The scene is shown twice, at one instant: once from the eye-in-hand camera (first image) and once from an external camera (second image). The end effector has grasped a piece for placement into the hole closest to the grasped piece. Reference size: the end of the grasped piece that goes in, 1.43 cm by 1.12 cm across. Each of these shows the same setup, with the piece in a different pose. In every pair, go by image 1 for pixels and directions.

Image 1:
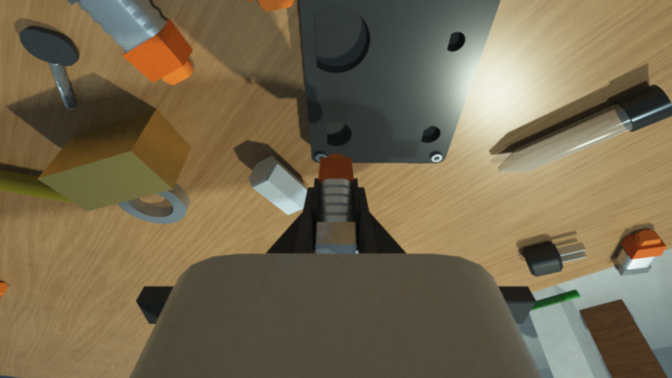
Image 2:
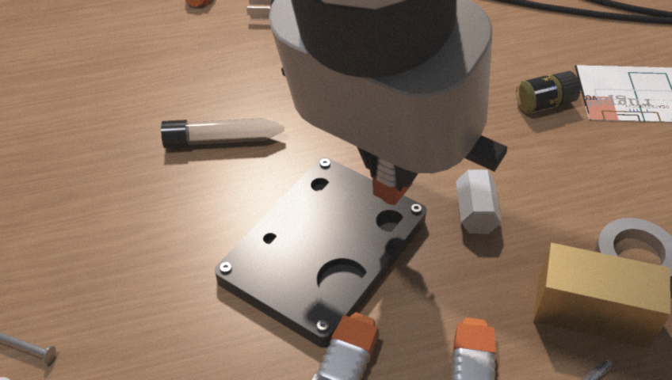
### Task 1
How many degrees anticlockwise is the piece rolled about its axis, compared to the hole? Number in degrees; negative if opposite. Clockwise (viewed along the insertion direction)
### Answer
0
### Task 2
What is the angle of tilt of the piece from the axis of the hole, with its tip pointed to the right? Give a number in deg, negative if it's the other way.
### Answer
0
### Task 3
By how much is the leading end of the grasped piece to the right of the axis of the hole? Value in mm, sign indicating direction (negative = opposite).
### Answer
0
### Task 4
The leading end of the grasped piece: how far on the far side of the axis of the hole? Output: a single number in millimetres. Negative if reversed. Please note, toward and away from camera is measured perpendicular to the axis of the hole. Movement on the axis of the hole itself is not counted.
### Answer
0
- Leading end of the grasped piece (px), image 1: (335, 162)
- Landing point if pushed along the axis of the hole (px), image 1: (336, 134)
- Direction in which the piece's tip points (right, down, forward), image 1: [0.00, -0.75, 0.66]

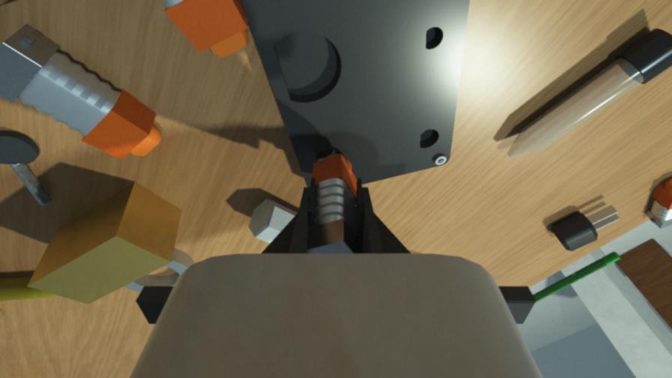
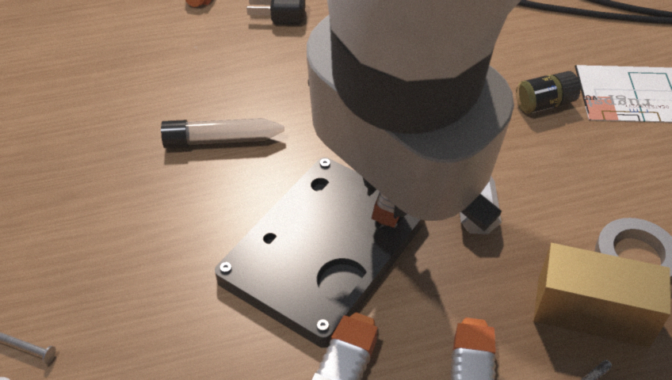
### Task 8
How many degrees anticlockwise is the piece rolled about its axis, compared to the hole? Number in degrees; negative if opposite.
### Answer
15
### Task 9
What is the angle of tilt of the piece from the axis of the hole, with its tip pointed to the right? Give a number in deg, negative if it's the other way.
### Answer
10
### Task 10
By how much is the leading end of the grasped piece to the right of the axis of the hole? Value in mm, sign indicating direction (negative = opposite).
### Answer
3
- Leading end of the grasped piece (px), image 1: (335, 162)
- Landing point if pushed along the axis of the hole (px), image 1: (335, 161)
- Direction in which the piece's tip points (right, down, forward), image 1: [0.00, -0.75, 0.66]

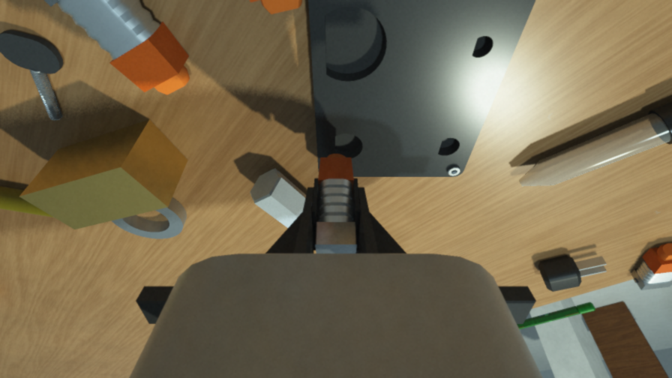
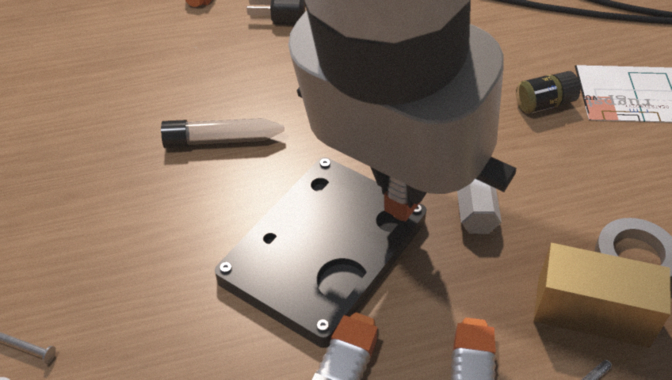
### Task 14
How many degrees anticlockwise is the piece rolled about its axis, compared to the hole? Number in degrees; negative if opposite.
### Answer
0
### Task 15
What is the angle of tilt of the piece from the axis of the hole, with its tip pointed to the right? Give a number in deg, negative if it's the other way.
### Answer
0
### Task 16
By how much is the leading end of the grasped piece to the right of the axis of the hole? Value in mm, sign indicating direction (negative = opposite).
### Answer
-5
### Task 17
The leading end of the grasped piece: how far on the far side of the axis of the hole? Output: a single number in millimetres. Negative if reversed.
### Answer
5
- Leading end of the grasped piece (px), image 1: (335, 162)
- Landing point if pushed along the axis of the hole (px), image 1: (335, 154)
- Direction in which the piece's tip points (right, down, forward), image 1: [0.00, -0.76, 0.66]
